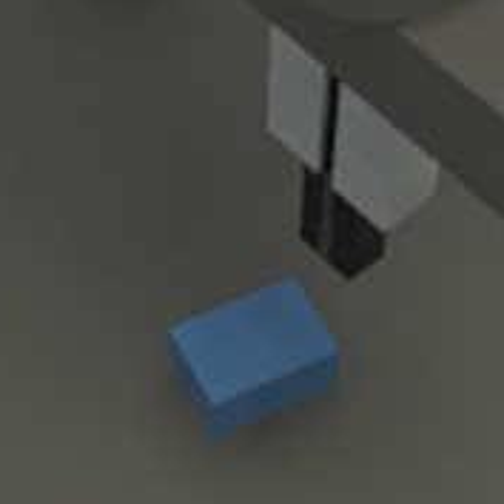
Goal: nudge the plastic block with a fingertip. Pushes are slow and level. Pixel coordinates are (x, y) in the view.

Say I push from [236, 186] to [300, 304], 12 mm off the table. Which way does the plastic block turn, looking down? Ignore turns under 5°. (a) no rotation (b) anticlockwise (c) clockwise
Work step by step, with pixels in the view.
In the view, it goes mostly down.
The center of mass is at [253, 357].
The push's line passes right of the center of mass.
Pushing down, right of the center of mass, turns it clockwise.
Answer: c
